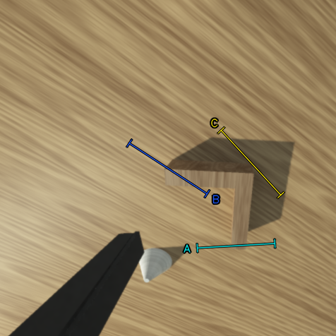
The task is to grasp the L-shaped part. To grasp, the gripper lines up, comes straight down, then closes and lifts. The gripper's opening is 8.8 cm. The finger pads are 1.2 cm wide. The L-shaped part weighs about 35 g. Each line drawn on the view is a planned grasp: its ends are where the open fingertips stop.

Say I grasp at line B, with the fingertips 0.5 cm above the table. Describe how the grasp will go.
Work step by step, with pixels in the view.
Open fingertips: (129, 143) and (207, 193)
Way in: clear.
The fingers overlap it by 2.0 cm from their tips.
They only catch its edge, so the first finger pushes it aside.
Answer: A finger catches its edge, and pushes it aside.
